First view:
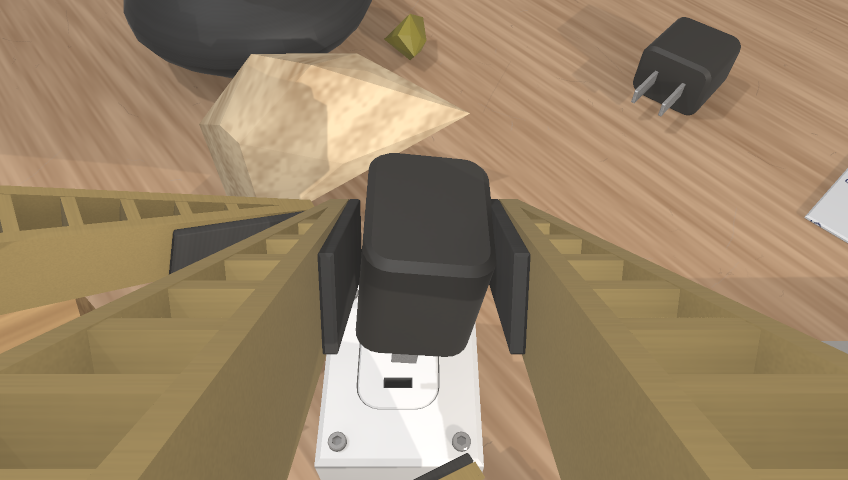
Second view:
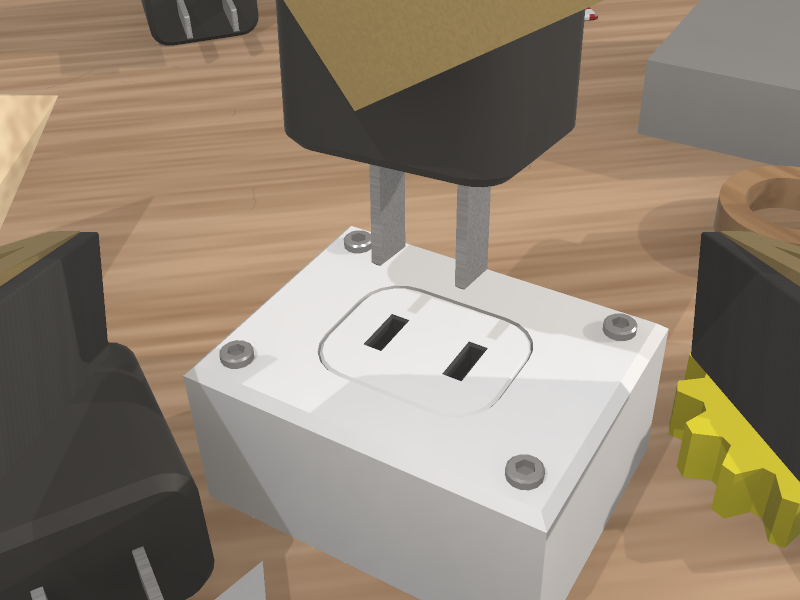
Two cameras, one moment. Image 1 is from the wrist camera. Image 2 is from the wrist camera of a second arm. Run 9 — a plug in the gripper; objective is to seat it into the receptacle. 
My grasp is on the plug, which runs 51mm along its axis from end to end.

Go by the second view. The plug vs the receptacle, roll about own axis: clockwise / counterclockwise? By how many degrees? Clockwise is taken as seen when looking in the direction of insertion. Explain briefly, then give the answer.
Across its tip, its midline runs from [384, 255] to [476, 281]
Matched to the receptacle, that would run from [384, 255] to [476, 281]
So it's rolled about 0°
Answer: 0 degrees
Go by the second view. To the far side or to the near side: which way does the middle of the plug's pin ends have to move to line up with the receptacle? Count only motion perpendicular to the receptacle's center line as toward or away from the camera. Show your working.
The second view: tip at [429, 268], receptacle at [425, 346]
The first view: tip at [404, 339], receptacle at [398, 360]
Let g be the gap along the axis, d the offset away from the second view's camera, and s the offset to the right in the second view
s ≈ 0.7 mm
In the second view it looks 10.4 mm out along the axis: 0.76 g + 0.65 d = 10.4
In the first view it looks 1.8 mm across the axis (right is positive): 0.91 d + 0.42 s = 1.8
Solving: g = 12.3 mm, d = 1.7 mm
Answer: Near side
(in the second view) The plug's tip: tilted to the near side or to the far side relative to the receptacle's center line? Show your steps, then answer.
Tip at [429, 268]
20 mm back along its center line: [430, 126]
If it were straight, that would be at [427, 135]
The difference has a component of 10.8 px to the far side
At about 3.94 px/mm, that's 10.8 / 3.94 = 2.7 mm
Its rear end leans asin(2.7 / 20) = 8° that way, so its tip points to the near side
Answer: Near side
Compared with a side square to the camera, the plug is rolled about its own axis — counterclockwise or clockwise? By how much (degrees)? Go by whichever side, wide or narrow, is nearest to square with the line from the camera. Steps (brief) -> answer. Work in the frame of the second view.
Across its tip, its midline runs from [384, 255] to [476, 281]
Square to the camera, that would run from [376, 267] to [482, 268]
So it's rolled about 29° clockwise
Answer: 29 degrees clockwise
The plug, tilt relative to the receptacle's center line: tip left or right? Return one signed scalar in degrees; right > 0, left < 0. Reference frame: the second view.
-1
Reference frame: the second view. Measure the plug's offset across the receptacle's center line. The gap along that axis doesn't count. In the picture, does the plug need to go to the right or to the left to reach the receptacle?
It needs to go to the left.
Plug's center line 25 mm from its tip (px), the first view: [415, 282]
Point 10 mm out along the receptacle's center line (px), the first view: [397, 344]
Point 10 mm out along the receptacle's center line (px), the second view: [424, 289]
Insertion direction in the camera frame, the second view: [0.03, 0.79, 0.62]
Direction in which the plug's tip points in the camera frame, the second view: [0.01, 0.86, 0.50]
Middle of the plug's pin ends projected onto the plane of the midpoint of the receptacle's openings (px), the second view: [430, 338]
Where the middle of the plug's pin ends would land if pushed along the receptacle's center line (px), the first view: [405, 360]
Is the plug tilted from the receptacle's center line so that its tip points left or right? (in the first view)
Left
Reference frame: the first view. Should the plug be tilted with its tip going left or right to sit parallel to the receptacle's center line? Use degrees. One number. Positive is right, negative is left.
8
